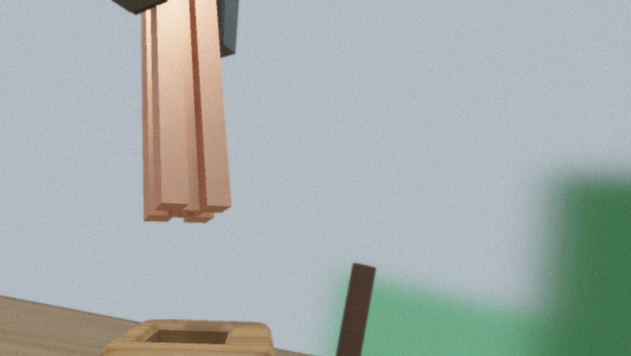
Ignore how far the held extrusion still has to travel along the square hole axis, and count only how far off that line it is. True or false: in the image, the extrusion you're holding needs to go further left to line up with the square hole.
False
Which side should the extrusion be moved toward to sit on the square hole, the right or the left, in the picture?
right
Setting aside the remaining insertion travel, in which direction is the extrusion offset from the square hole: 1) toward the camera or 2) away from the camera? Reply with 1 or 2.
2
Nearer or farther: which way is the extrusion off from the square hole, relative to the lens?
Farther
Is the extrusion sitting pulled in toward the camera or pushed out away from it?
Pushed out away from the camera, 6.9 mm.
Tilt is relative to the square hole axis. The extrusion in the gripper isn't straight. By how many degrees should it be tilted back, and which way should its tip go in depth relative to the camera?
10°, tip away from the camera
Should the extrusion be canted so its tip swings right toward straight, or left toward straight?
Left
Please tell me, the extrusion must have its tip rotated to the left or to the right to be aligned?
To the left.
